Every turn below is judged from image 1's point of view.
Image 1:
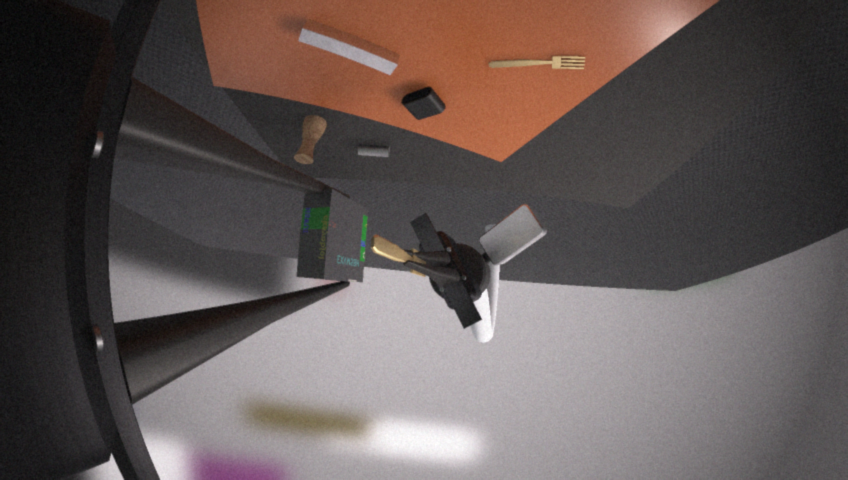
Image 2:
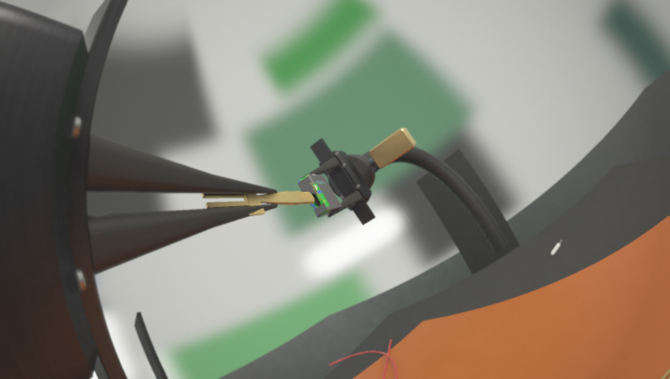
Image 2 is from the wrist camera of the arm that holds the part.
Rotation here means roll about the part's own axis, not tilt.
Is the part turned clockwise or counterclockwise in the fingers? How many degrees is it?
Clockwise, 29°
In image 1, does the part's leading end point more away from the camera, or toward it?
Toward
